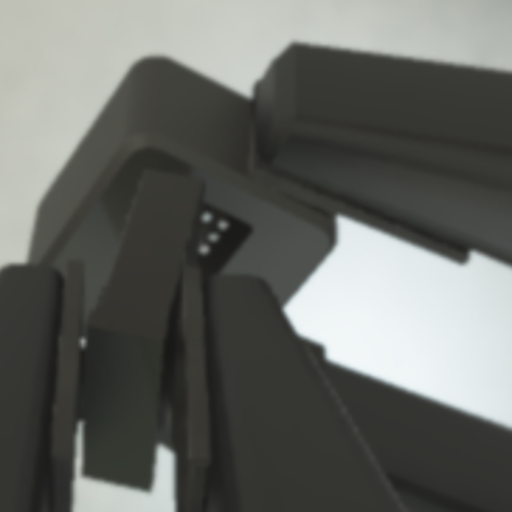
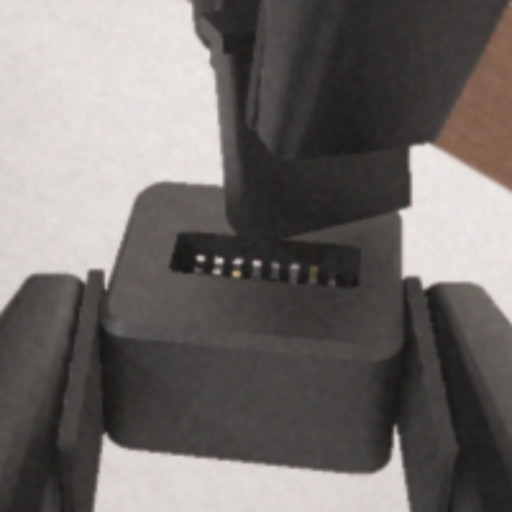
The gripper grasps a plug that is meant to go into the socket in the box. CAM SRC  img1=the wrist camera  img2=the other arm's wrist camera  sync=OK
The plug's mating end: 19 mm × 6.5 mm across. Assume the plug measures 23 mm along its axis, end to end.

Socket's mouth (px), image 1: [181, 272]
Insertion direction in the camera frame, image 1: [0.11, -0.51, 0.85]
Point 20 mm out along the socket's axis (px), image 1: [174, 411]
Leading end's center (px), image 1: [169, 242]
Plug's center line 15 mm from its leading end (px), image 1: [139, 345]
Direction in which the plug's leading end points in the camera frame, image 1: [0.26, -0.52, 0.81]

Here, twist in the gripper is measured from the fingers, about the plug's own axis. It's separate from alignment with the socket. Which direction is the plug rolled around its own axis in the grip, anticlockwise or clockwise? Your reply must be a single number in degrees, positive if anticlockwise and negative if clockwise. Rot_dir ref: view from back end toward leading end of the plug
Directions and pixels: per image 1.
0.0
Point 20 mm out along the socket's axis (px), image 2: [270, 93]
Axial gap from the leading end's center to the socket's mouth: 3 mm

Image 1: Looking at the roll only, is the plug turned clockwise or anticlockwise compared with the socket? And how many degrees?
26.2° anticlockwise

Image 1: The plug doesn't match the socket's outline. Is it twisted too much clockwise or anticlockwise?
anticlockwise
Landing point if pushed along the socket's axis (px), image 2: [318, 237]
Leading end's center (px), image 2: [319, 214]
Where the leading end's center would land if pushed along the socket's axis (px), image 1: [170, 224]

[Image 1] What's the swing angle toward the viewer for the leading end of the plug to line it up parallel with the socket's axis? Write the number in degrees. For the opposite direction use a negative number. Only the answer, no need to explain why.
-1.8

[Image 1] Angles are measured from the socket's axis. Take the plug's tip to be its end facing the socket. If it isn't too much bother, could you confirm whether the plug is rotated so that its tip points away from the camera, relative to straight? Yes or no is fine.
No
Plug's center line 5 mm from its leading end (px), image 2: [317, 172]

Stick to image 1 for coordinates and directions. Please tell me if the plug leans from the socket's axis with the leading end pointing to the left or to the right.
Right

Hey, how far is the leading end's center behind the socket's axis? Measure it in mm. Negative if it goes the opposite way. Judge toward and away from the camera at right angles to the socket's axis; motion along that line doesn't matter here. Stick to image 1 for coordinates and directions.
-7

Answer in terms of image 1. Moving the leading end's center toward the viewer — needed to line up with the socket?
No
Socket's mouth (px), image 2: [265, 258]

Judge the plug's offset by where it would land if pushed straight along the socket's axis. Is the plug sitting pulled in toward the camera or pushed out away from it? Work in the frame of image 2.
Pushed out away from the camera, 4 mm.

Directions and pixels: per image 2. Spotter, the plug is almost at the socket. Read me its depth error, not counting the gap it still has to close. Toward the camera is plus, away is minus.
-4 mm
